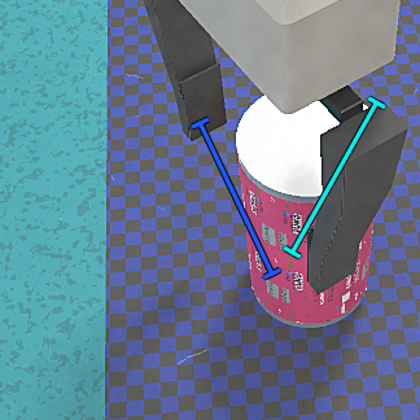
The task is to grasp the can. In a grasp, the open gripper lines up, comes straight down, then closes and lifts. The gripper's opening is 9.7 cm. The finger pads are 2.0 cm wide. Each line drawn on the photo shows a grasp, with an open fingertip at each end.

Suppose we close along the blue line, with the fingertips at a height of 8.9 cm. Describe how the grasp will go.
It slips out as the fingers close.
